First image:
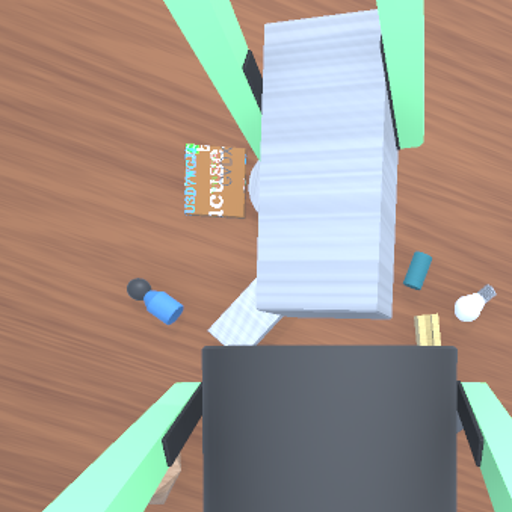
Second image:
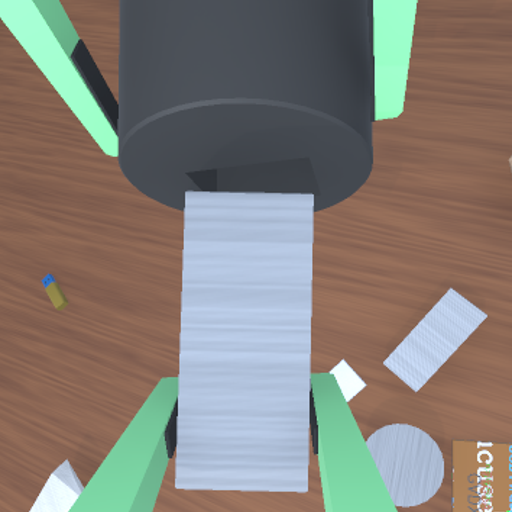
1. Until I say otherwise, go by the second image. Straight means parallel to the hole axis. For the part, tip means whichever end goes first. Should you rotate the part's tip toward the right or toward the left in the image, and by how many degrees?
Toward the left, 2°
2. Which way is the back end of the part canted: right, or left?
It's canted left.
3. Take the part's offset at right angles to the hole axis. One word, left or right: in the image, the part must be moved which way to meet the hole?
right
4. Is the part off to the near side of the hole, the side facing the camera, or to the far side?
near
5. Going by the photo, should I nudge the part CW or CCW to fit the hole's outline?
Nudge it 13° CCW.
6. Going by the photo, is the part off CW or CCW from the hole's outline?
It's off 13° CW.
